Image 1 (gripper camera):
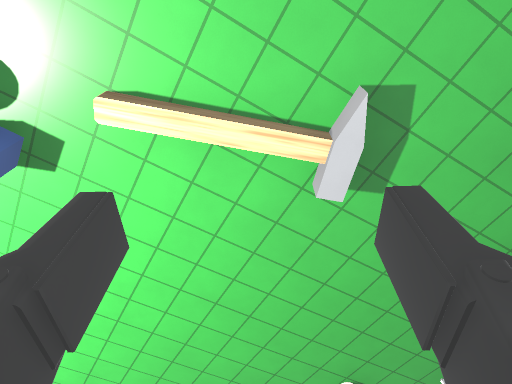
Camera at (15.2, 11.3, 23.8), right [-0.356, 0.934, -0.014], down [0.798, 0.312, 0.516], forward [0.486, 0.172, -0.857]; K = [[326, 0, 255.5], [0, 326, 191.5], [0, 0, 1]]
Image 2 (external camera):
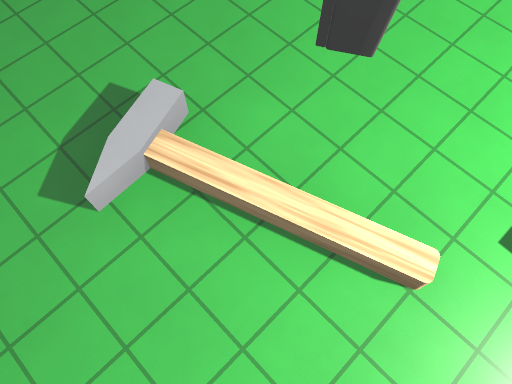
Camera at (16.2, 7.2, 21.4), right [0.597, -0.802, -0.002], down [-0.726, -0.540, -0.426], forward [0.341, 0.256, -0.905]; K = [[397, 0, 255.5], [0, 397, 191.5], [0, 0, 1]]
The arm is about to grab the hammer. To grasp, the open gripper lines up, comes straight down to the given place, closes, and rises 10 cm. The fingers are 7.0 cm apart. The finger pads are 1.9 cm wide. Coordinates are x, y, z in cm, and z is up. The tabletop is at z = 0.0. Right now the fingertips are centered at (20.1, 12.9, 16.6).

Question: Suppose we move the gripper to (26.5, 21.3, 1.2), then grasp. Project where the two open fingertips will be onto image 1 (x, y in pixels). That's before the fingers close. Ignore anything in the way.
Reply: (281, 198) and (367, 196)

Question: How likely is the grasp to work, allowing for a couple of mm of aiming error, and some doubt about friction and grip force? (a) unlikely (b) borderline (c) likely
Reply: c

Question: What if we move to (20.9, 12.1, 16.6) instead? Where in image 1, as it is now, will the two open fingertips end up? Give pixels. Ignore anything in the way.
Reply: (91, 234) and (340, 230)

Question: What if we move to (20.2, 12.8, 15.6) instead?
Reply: (131, 201) and (365, 197)

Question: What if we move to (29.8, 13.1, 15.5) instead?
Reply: (102, 370) and (258, 370)

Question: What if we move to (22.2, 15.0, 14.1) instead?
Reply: (194, 238) and (378, 236)
